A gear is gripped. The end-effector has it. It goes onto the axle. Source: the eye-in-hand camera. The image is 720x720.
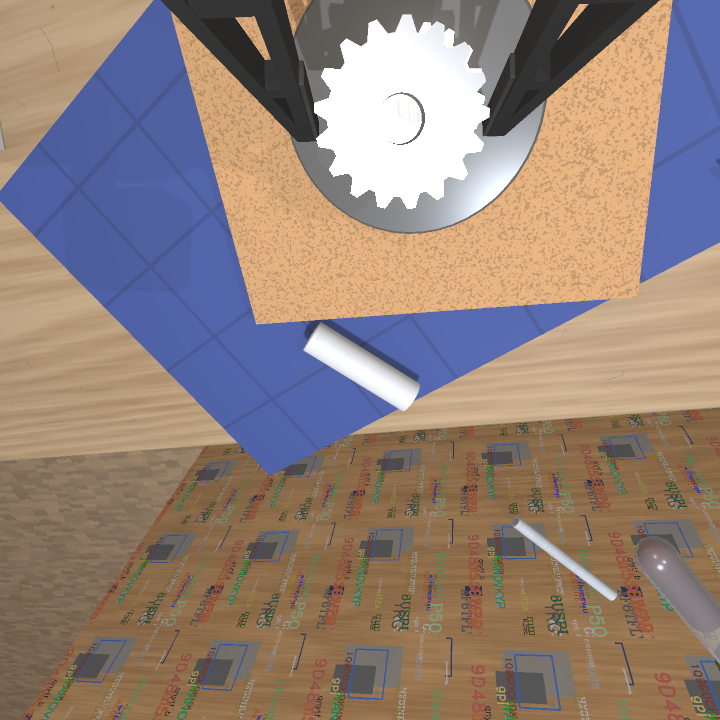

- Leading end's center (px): [399, 119]
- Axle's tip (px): [412, 104]
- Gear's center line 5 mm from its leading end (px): [400, 119]
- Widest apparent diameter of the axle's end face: 40 px
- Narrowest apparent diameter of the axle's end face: 35 px
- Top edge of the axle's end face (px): [413, 83]
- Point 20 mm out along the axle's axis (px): [406, 108]
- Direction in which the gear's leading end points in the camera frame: [0.03, -0.42, 0.91]
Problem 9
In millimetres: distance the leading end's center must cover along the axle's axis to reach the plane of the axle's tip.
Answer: Hard to tell from nearly end-on: probably 14 to 32 mm. A side view would settle it.
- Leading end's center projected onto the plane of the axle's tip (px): [405, 113]
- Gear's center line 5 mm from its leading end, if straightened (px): [397, 121]
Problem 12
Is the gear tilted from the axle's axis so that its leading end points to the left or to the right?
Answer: Left
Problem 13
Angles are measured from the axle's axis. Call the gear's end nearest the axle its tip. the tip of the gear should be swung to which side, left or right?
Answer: right
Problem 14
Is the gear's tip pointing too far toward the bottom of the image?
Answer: Yes
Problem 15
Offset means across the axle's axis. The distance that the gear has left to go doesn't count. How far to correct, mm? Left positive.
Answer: -1.9 mm
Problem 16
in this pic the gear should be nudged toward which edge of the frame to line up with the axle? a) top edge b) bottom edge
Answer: a
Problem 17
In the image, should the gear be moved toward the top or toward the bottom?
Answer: Top
